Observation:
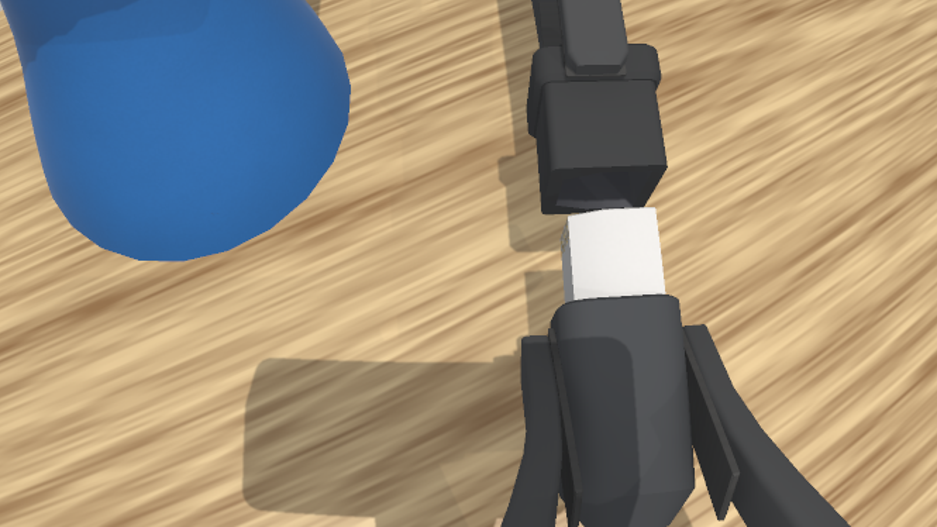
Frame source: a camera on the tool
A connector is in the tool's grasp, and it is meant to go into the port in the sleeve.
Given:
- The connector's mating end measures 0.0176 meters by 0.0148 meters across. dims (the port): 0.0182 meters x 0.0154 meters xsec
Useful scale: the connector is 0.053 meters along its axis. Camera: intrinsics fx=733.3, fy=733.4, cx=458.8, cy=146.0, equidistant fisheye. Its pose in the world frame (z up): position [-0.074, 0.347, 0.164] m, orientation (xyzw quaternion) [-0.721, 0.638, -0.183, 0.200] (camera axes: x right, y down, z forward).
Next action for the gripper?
It's lined up and straight, so slide it straight in.
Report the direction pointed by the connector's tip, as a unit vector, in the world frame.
[0.98, 0.15, 0.12]
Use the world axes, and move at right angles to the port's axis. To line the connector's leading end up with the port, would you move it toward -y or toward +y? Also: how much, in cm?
0.00 cm
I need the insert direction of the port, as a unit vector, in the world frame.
[0.98, 0.15, 0.12]
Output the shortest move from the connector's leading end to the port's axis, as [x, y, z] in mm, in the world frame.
[0.0, 0.0, 0.0]
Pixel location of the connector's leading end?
(604, 225)
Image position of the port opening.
(601, 191)
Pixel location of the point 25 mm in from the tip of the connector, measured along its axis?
(616, 363)
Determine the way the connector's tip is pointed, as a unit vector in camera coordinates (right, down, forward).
[-0.03, -0.91, 0.42]
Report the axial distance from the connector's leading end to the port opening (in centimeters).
0.64
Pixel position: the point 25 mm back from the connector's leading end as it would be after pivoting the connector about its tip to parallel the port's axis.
(616, 363)
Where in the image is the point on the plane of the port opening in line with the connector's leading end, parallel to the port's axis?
(601, 191)
